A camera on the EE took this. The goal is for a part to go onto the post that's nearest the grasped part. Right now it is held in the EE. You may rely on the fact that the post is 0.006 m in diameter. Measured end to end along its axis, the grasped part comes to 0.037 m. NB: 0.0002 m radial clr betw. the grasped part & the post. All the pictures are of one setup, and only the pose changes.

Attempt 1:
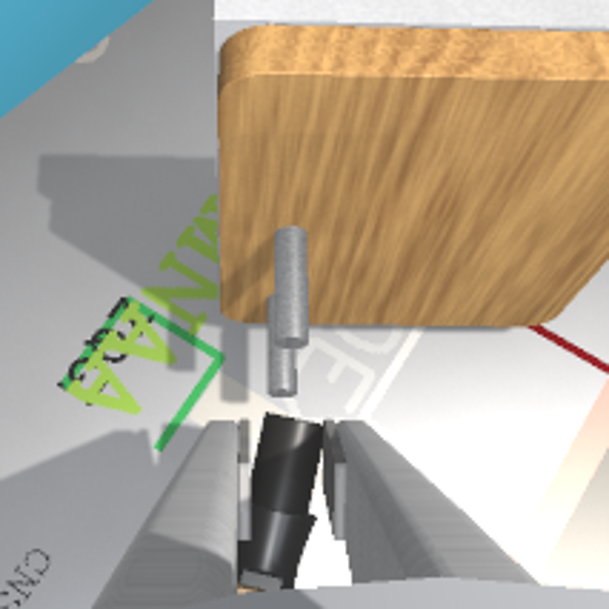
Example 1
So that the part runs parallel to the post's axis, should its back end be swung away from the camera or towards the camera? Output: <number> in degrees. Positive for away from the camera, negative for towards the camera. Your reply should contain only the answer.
-16

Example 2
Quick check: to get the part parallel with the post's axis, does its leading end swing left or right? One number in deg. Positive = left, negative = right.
+13

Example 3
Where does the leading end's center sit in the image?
(296, 418)

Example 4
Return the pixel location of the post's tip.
(291, 343)

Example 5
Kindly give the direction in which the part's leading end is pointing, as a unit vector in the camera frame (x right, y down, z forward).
[0.22, -0.98, 0.03]

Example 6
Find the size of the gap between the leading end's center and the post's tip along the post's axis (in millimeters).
12.8 mm

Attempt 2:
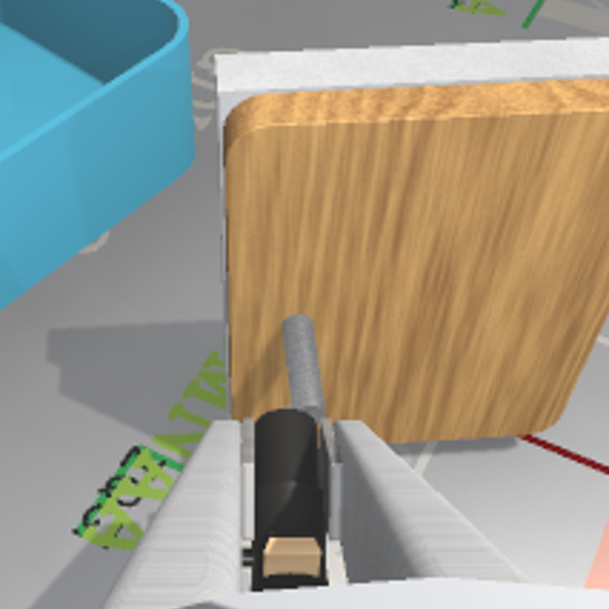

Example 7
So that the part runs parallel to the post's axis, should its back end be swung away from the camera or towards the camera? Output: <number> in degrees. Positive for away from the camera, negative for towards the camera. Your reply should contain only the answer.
0

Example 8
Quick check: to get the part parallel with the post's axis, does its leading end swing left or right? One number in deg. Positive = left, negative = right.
+4

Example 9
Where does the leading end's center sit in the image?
(285, 425)

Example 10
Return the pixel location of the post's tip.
(309, 415)

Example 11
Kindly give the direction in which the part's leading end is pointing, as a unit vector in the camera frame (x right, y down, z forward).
[0.00, -0.81, 0.59]

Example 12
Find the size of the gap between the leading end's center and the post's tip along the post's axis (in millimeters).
1.7 mm

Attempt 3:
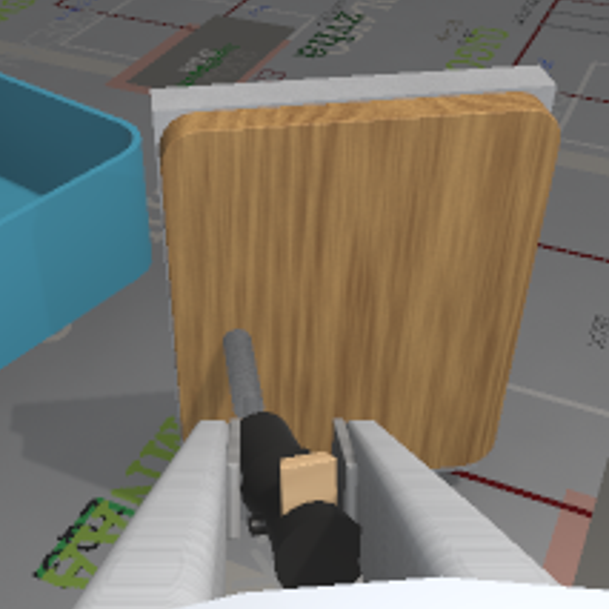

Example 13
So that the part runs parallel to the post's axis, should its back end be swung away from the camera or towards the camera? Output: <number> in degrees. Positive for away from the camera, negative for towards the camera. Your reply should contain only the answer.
+14

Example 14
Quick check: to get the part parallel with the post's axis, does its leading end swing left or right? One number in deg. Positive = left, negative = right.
-9

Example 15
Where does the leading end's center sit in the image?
(259, 438)

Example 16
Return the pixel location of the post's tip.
(248, 408)

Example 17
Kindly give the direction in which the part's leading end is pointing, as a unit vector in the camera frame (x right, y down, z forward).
[-0.24, -0.42, 0.88]

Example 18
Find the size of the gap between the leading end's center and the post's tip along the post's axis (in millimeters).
13.5 mm

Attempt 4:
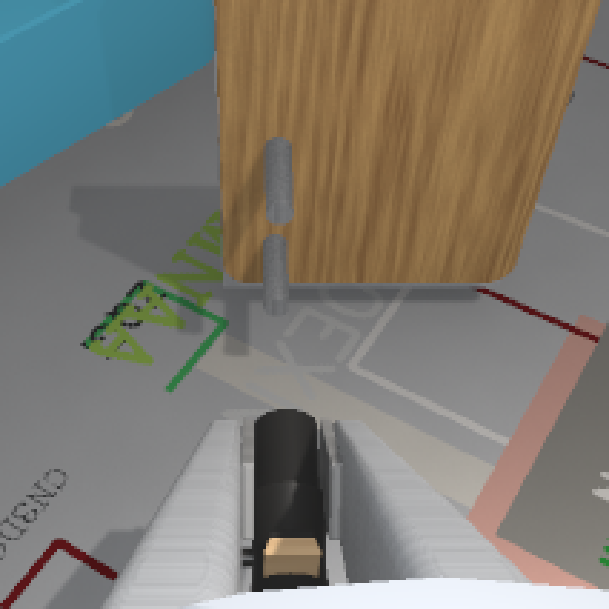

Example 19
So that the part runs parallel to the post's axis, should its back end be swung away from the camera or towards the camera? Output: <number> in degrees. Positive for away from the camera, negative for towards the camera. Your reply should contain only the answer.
0

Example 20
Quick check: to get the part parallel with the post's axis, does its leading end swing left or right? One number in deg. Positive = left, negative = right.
0

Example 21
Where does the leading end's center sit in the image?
(285, 425)

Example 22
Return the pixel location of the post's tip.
(279, 214)

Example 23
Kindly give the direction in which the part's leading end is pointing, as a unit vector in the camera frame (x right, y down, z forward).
[0.00, -0.81, 0.59]

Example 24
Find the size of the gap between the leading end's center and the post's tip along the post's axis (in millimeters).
53.1 mm

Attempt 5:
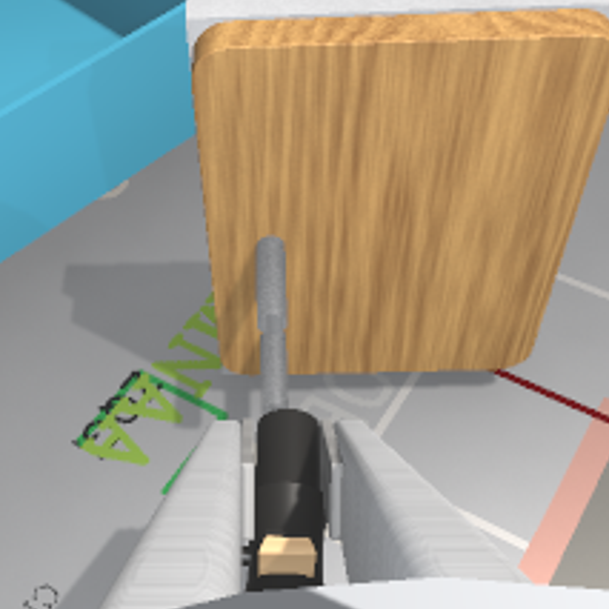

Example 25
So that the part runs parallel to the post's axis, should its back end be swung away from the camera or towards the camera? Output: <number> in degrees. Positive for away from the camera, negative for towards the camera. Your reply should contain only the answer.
0

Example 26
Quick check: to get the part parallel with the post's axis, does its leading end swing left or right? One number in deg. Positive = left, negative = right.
+2

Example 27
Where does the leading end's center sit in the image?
(288, 425)

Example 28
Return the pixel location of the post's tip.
(272, 324)

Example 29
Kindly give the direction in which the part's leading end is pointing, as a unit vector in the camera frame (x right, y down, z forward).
[0.04, -0.81, 0.59]

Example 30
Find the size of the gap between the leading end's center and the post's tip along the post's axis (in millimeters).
25.4 mm
